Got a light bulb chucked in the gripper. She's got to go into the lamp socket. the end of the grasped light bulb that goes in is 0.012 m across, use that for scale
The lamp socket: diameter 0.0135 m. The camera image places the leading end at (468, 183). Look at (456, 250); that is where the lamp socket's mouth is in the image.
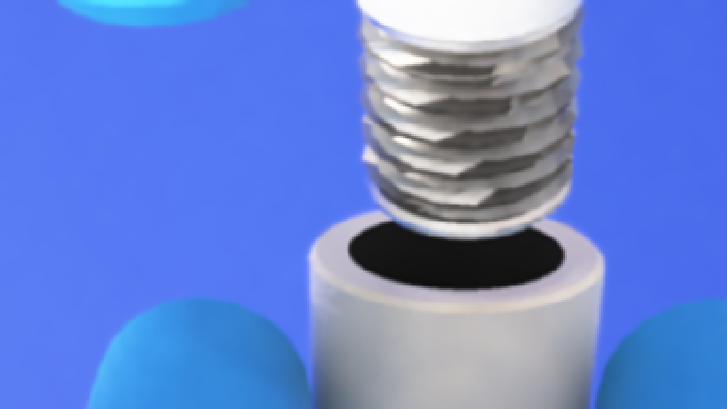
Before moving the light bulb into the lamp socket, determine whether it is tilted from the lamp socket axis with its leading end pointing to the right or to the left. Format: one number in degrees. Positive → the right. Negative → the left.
+2

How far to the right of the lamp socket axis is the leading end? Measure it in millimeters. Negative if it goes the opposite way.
+0.5

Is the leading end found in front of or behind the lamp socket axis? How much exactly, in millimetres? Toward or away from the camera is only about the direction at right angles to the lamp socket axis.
In front, 5.8 mm

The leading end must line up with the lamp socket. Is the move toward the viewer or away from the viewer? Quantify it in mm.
Away, 5.8 mm

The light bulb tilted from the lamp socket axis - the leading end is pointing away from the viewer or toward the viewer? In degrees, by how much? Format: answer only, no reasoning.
Away, 15°

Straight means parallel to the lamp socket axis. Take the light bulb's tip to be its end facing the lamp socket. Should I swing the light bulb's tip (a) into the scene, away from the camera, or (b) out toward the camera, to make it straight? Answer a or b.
b
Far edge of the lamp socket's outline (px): (458, 214)
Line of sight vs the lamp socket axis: 70°
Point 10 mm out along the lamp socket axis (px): (463, 88)
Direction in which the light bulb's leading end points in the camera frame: [0.05, 0.71, 0.70]
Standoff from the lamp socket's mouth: 6.1 mm
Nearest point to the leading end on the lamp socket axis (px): (460, 153)
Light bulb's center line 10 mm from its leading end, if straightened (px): (476, 2)
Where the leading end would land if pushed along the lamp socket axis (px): (463, 285)
